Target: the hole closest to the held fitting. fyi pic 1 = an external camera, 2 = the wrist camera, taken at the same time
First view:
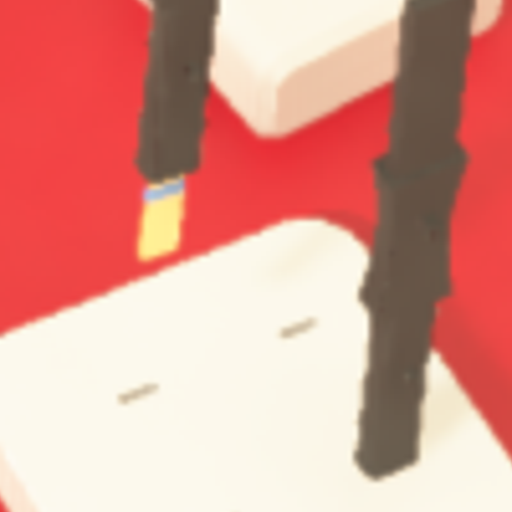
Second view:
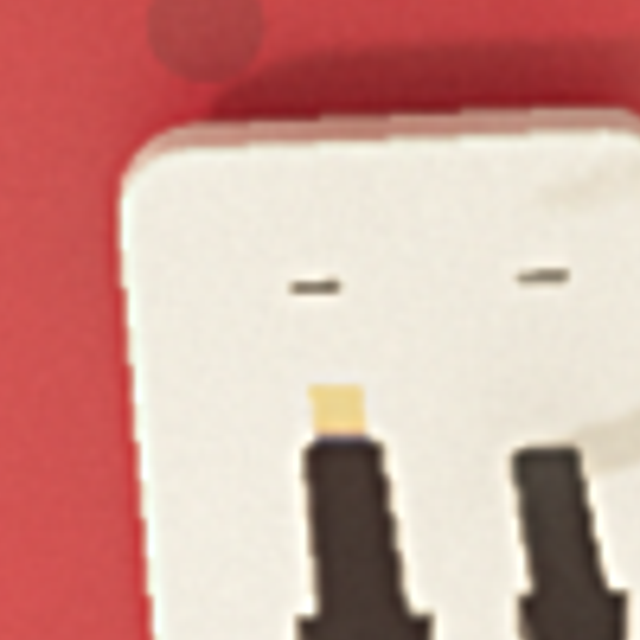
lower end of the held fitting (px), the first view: (157, 250)
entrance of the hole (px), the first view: (138, 393)
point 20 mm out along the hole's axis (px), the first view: (146, 271)
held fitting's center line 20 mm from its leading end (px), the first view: (172, 120)
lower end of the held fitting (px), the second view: (335, 389)
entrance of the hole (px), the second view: (315, 287)
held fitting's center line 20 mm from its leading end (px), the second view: (349, 503)
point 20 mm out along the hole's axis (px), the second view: (317, 384)
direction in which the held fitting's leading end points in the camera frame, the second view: [-0.06, -0.46, 0.88]
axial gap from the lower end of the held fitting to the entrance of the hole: 22.1 mm
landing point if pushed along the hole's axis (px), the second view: (331, 281)
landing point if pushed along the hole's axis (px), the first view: (147, 385)
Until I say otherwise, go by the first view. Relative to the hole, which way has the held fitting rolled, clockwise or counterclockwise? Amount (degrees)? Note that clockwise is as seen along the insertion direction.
Unclear from this view: somewhere between 26 degrees clockwise and 5 degrees counterclockwise. I'd look again from closer, or from another side.
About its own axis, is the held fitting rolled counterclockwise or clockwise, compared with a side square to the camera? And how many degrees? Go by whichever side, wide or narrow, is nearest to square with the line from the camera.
Unclear from this view: somewhere between 27 degrees counterclockwise and 62 degrees counterclockwise. A closer look or another angle would help.
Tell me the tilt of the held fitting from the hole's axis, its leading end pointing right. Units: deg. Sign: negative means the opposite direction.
-1
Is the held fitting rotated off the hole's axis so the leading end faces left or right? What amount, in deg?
1 degree left
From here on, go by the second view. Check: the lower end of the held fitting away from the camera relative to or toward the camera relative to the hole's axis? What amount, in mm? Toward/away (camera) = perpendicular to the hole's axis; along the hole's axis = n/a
0.5 mm toward
